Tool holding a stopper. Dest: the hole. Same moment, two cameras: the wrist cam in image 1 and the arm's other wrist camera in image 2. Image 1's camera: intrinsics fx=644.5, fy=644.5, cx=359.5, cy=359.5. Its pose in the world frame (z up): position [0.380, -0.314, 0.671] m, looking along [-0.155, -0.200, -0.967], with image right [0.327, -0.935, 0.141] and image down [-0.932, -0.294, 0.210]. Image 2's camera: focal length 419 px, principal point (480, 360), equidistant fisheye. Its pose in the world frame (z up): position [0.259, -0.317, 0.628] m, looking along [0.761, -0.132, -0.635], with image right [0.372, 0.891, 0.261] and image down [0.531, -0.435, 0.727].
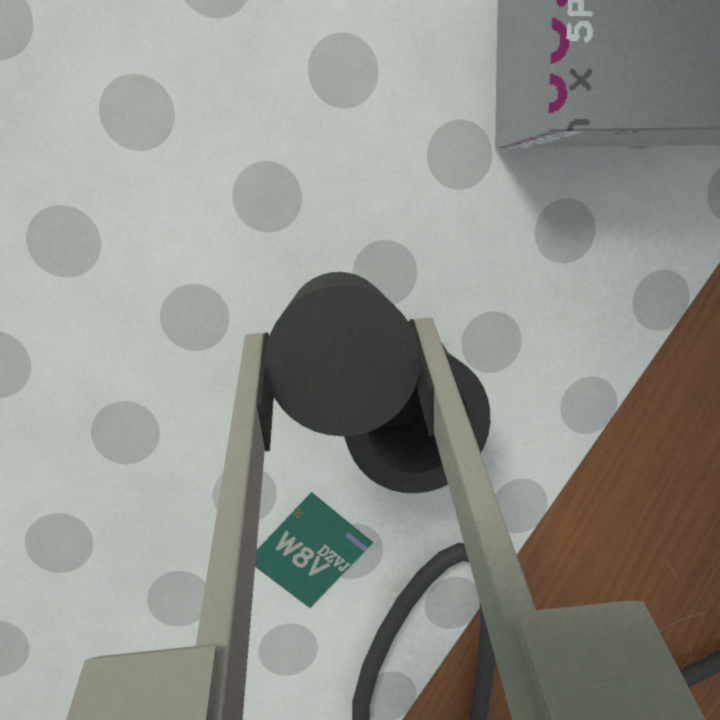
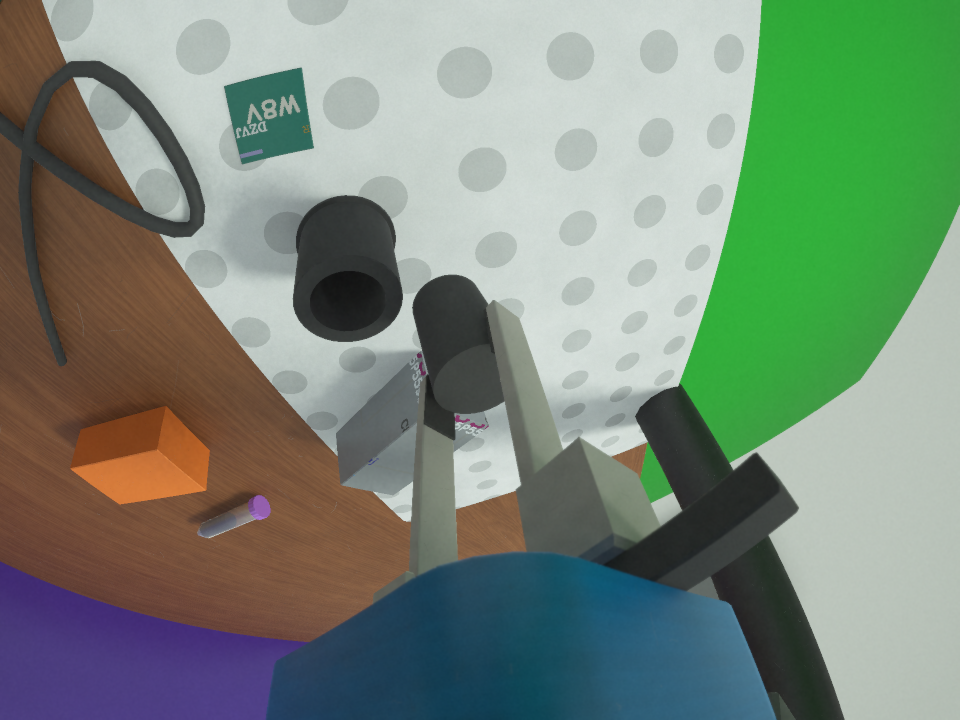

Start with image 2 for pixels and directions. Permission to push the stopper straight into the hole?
Not yet. Tilt the stopper's tail end 3° left and 5° away from the camera, pivoting on its leading end. Move the stopper 36 mm left and 7 mm towards the camera. Then slide it straight in.
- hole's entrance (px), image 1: (419, 424)
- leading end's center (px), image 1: (338, 323)
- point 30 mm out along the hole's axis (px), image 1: (449, 464)
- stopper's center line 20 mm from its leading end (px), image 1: (340, 340)
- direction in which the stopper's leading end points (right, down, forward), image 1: [-0.05, -0.24, 0.97]
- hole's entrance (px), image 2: (348, 302)
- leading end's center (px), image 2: (446, 304)
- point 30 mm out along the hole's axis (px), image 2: (352, 363)
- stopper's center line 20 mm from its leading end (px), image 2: (461, 338)
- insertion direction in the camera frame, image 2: [-0.26, -0.73, 0.63]
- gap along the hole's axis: 4 mm
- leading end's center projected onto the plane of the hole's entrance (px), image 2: (444, 297)
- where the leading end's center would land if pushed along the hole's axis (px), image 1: (337, 321)
